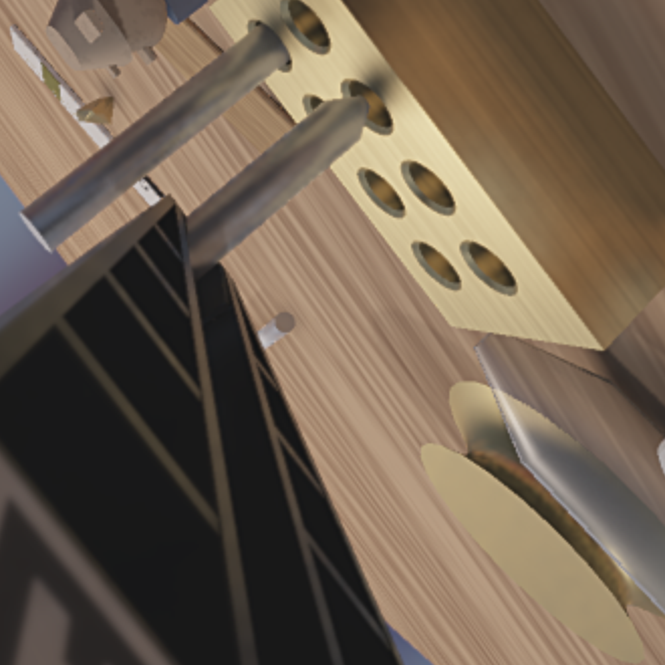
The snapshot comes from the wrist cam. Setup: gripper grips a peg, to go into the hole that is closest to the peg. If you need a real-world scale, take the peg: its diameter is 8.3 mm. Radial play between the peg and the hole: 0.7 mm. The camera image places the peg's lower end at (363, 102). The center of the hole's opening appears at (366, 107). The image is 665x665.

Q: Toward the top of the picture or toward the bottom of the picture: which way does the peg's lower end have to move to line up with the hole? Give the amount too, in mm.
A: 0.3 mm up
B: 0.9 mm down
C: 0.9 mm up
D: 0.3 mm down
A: B
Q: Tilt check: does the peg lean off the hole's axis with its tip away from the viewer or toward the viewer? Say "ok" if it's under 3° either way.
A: ok
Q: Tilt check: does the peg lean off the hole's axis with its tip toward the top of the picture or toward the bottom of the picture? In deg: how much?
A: 0°
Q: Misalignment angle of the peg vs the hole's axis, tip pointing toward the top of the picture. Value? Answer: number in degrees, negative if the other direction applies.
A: 0
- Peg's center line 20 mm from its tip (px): (272, 179)
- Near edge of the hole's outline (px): (376, 98)
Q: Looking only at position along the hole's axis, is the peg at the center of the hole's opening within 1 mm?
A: Yes
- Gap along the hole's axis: 0.5 mm
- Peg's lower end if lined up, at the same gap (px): (364, 109)
